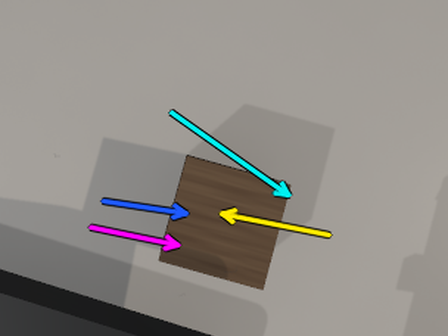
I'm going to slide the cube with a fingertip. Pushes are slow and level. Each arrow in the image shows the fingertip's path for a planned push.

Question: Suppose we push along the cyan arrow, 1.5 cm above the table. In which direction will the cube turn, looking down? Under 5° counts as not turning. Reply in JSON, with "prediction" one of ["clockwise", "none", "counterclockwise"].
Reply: {"prediction": "clockwise"}

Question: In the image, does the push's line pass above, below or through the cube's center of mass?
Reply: Above it

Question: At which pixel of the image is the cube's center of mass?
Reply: [221, 216]

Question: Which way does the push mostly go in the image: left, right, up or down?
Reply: right

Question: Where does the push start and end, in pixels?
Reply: From [171, 112] to [288, 195]
